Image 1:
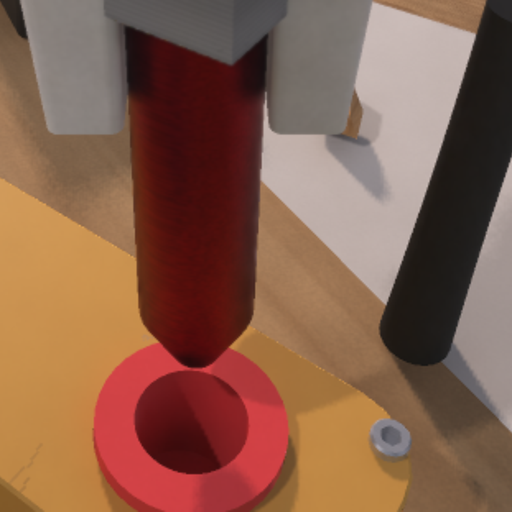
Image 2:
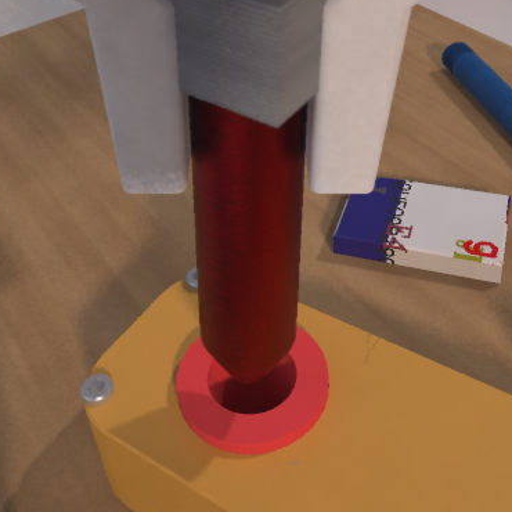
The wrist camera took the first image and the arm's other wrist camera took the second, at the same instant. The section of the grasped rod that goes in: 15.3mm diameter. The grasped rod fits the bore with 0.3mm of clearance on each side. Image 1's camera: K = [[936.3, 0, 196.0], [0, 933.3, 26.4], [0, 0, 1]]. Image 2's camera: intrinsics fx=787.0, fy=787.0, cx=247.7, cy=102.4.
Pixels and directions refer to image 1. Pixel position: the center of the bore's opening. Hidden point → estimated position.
[191, 419]

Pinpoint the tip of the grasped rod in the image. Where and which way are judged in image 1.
[196, 348]

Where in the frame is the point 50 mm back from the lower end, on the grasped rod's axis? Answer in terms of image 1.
[196, 51]

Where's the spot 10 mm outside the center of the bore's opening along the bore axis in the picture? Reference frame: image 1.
[198, 374]

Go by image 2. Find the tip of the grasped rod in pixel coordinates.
[248, 367]

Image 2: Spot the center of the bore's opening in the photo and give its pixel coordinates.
[251, 374]

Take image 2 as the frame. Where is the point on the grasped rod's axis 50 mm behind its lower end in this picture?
[248, 117]

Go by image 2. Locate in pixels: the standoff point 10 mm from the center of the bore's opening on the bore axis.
[246, 336]

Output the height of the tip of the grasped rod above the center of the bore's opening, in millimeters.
8.7 mm

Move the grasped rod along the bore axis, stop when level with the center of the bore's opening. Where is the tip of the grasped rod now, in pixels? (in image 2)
[252, 400]

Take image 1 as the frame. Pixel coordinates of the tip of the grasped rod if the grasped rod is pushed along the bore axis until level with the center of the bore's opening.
[191, 386]

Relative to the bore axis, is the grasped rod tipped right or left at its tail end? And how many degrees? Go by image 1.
left, 5 degrees

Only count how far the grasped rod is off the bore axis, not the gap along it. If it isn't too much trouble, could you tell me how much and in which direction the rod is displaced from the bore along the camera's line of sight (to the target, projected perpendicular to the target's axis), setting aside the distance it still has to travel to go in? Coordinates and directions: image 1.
5.1 mm away from the camera

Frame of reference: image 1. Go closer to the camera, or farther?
Closer.
